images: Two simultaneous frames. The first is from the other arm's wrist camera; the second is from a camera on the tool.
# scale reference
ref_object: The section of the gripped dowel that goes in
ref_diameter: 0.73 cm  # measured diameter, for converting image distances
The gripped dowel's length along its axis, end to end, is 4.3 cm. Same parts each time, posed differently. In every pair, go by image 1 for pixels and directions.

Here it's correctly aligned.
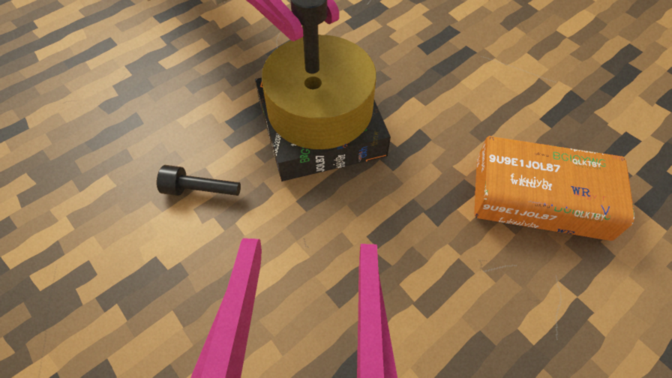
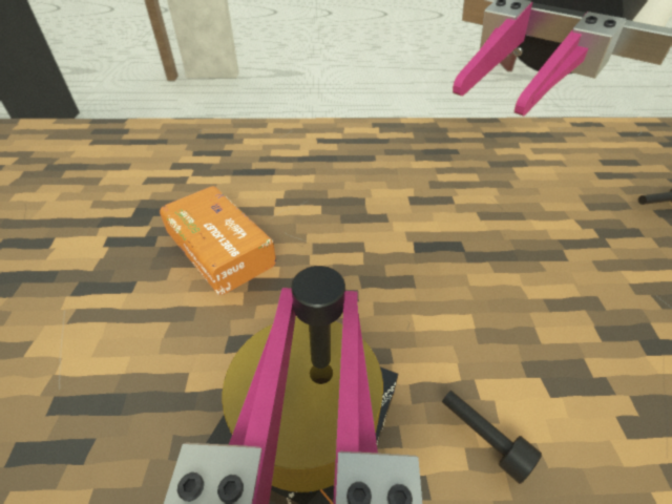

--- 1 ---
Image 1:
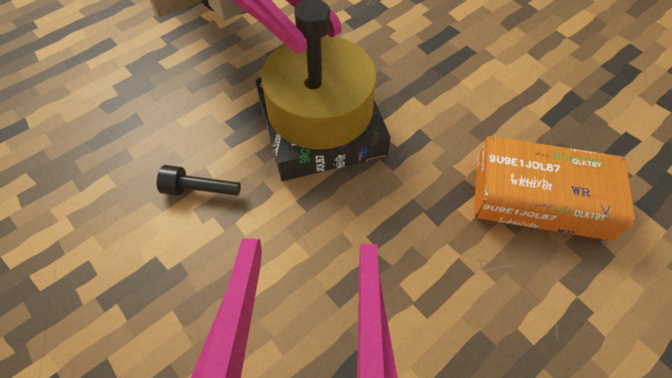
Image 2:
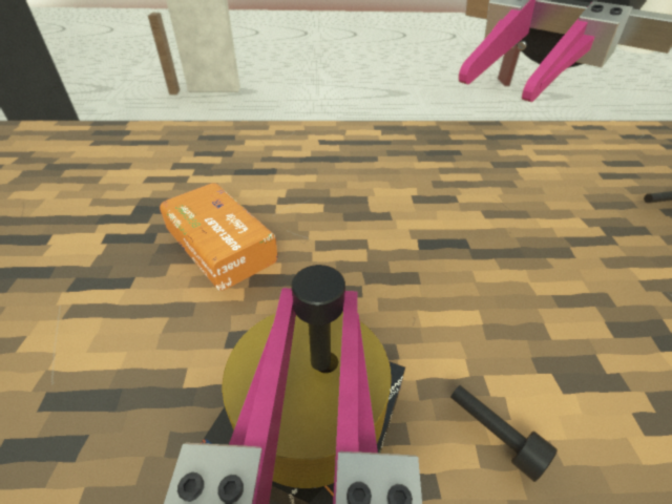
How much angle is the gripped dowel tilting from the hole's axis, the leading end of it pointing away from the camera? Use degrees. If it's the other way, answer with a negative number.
0
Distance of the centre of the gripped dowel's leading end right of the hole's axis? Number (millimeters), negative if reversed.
1
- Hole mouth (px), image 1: x=313, y=82
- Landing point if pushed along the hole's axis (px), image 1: x=315, y=80
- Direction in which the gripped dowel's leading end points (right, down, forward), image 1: [-0.01, 0.52, 0.85]

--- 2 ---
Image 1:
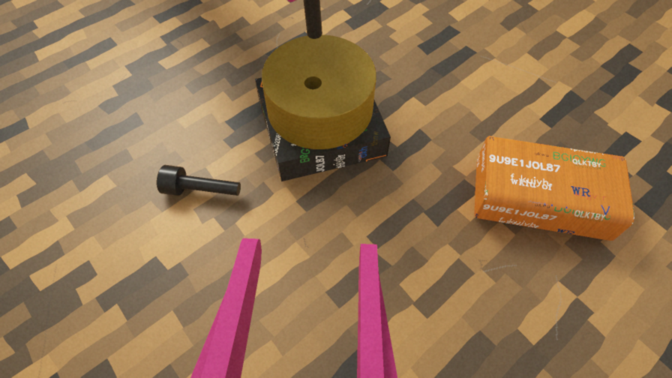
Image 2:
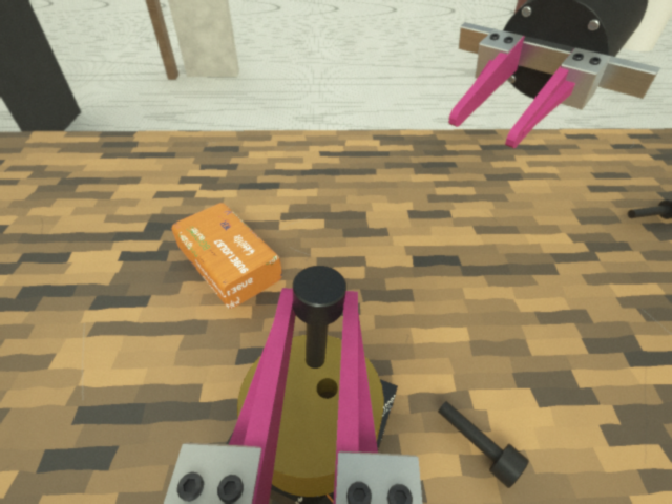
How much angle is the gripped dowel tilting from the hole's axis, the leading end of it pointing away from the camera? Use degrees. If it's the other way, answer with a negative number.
3
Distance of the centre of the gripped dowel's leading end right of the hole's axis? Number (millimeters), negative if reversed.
2
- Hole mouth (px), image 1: x=313, y=82
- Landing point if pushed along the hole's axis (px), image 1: x=316, y=76
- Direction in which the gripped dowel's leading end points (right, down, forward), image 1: [0.03, 0.48, 0.88]

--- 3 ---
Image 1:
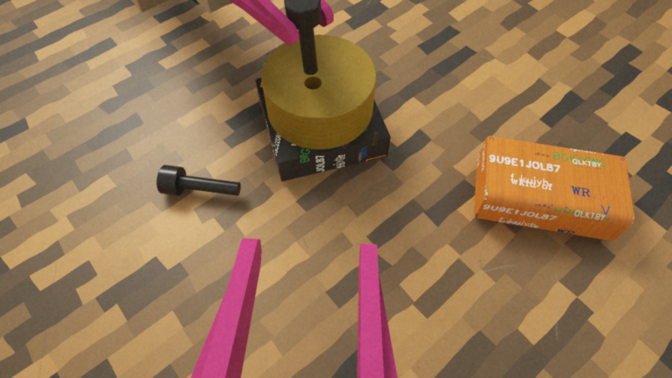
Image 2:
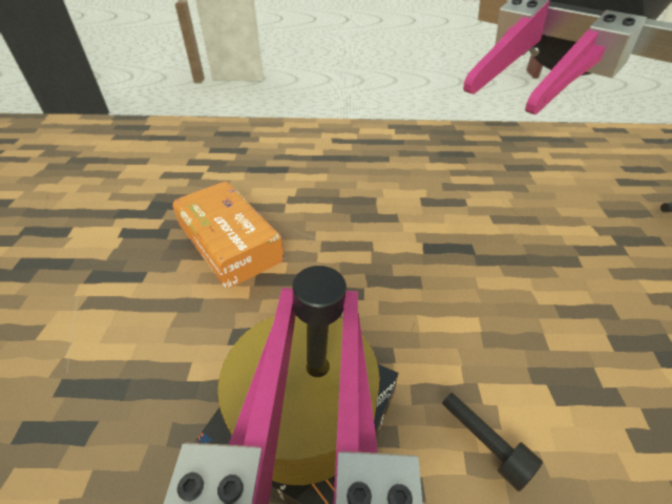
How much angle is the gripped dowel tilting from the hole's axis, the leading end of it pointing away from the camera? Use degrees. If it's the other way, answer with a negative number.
2
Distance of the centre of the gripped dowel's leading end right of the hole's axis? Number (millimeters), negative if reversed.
-1
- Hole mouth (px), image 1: x=313, y=82
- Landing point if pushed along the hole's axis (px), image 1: x=311, y=80
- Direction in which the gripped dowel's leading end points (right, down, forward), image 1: [0.04, 0.49, 0.87]

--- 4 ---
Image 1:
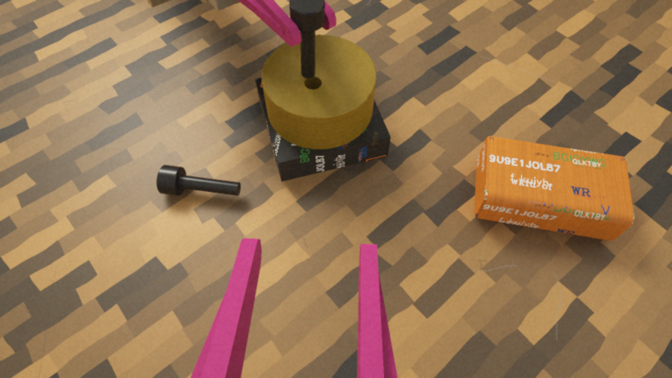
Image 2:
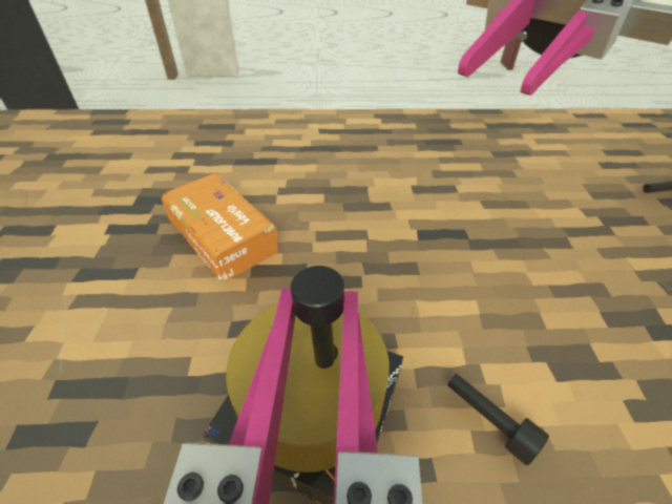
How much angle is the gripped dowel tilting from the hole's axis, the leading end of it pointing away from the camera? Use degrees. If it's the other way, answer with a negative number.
-1
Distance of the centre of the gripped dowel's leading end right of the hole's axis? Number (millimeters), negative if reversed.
-2
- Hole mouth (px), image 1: x=313, y=82
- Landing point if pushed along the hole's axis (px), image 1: x=308, y=77
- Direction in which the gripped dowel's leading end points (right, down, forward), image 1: [-0.04, 0.54, 0.84]
